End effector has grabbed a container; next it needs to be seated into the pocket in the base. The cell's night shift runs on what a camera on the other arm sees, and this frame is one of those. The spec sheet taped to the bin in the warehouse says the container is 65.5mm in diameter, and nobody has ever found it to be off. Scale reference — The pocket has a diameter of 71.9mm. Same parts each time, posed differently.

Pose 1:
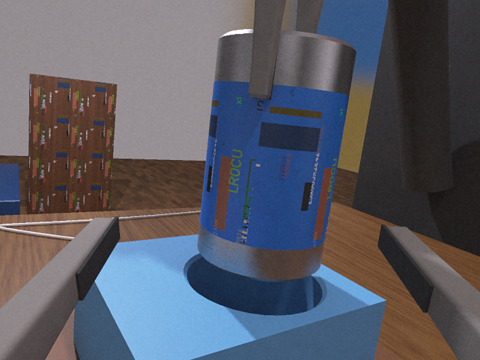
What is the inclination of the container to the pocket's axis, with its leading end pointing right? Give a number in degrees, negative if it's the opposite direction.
0.0
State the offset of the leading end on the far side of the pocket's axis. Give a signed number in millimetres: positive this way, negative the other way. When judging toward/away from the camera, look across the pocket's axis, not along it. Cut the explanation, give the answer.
2.8
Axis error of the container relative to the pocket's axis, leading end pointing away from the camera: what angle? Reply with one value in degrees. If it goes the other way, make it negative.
0.0
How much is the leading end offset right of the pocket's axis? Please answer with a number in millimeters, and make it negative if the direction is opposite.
0.4
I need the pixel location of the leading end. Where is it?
(257, 254)
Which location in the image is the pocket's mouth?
(254, 275)
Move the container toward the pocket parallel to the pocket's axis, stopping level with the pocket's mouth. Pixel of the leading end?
(255, 273)
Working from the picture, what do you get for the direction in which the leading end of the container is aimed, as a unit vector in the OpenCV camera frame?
[-0.11, 0.98, 0.18]

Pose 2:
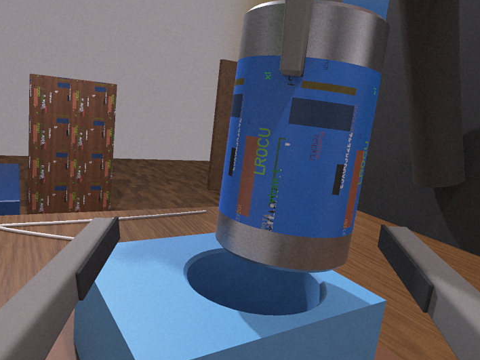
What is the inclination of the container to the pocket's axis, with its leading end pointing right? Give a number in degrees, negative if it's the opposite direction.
-0.7
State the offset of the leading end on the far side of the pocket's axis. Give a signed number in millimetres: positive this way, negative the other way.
-6.5
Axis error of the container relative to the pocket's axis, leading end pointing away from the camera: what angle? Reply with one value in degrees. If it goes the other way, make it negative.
-2.3
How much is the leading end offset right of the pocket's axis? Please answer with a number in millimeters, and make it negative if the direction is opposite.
10.6
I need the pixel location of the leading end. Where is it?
(279, 246)
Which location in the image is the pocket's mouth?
(254, 275)
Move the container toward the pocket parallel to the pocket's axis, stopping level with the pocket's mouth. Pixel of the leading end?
(273, 284)
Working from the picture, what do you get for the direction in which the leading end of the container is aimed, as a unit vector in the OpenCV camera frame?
[-0.13, 0.98, 0.14]

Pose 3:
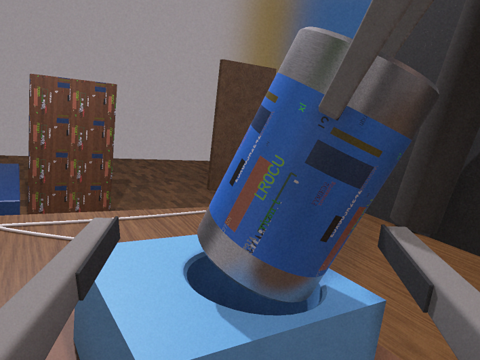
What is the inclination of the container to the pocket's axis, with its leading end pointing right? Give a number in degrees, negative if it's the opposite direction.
-20.5
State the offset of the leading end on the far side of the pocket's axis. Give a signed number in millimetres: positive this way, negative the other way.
-5.5
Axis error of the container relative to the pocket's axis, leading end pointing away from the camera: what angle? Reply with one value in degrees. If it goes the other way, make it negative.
3.9
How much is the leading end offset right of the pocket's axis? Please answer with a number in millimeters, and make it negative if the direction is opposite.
-1.6
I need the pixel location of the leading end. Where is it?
(253, 258)
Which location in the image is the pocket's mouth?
(254, 275)
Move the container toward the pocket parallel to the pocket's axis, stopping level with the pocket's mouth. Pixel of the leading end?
(250, 279)
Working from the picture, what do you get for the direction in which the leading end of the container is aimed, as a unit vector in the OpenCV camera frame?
[-0.44, 0.86, 0.27]

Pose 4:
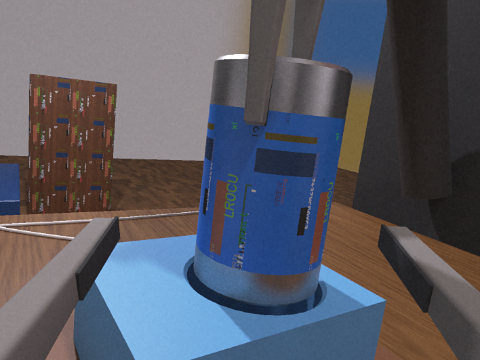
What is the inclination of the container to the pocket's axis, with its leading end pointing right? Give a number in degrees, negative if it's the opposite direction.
0.0
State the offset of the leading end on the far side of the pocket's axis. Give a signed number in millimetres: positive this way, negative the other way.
0.0
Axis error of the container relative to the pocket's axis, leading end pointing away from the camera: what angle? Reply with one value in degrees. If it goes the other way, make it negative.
0.0
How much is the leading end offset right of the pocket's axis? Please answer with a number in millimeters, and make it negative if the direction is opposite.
0.0
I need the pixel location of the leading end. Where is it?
(254, 275)
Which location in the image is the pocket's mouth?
(254, 275)
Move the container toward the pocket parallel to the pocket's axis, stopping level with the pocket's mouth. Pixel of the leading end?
(254, 275)
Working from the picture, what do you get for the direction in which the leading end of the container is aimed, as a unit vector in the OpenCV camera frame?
[-0.11, 0.98, 0.18]

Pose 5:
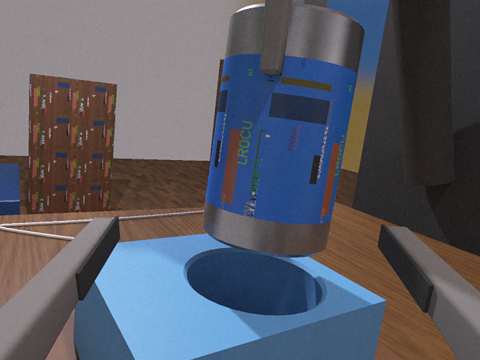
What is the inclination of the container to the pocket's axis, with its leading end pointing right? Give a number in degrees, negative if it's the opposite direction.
-1.1
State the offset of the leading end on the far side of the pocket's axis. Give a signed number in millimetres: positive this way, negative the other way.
3.0
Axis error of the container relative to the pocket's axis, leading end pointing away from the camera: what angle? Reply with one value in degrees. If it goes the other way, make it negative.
-3.6
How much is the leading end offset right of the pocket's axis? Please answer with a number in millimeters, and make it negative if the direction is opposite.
1.7
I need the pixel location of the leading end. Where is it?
(262, 236)
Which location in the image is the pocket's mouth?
(254, 275)
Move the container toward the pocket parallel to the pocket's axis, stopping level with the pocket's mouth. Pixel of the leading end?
(257, 273)
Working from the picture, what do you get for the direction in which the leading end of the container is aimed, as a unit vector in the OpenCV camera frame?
[-0.14, 0.98, 0.12]

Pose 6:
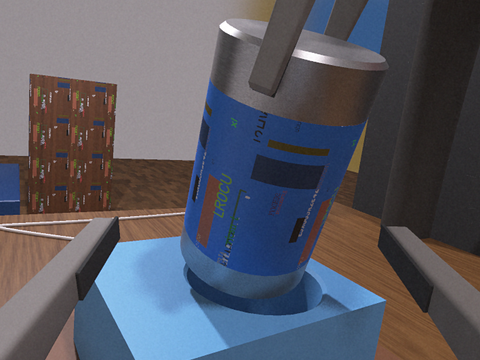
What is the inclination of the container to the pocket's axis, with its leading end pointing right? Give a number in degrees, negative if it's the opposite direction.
-7.5
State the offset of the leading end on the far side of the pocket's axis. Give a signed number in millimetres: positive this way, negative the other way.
-2.5
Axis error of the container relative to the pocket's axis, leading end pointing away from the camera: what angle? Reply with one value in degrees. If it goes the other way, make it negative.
17.7
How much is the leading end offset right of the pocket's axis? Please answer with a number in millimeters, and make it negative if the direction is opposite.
-8.0
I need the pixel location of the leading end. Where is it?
(242, 252)
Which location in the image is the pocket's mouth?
(254, 275)
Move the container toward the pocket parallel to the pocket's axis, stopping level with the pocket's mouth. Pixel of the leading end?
(239, 275)
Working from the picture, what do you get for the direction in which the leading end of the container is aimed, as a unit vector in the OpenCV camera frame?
[-0.20, 0.85, 0.48]

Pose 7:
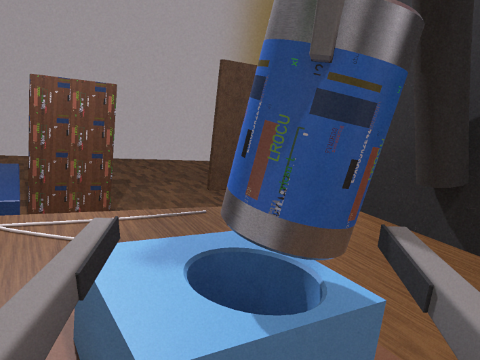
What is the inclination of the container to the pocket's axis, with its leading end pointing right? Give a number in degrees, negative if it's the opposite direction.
-7.8
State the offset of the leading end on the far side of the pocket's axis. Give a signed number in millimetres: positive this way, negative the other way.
-0.6
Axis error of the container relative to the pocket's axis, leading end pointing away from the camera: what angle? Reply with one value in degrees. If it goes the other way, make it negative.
2.1
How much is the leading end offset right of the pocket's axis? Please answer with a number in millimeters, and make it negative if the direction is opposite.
10.7
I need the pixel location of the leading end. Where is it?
(281, 229)
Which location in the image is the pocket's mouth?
(254, 275)
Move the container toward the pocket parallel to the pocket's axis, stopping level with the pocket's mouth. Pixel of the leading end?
(274, 279)
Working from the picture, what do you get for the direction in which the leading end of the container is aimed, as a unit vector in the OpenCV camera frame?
[-0.24, 0.94, 0.24]

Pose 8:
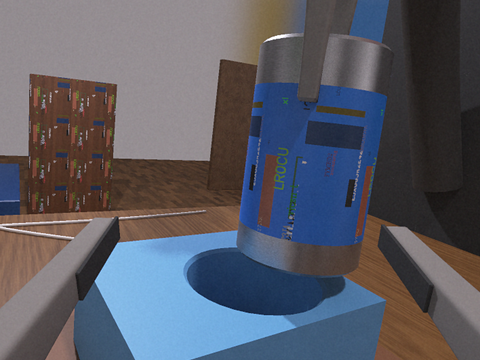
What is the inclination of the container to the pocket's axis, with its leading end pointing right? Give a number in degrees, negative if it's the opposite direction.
0.4
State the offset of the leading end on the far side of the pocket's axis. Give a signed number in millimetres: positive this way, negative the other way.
10.2
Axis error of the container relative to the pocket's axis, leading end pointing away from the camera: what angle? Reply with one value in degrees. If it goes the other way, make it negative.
-2.6
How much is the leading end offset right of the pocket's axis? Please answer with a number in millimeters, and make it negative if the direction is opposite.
19.9
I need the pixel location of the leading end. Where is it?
(295, 253)
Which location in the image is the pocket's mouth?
(254, 275)
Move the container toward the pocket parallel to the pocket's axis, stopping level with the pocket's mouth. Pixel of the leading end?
(292, 274)
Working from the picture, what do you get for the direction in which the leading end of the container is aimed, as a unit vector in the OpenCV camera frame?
[-0.11, 0.98, 0.14]
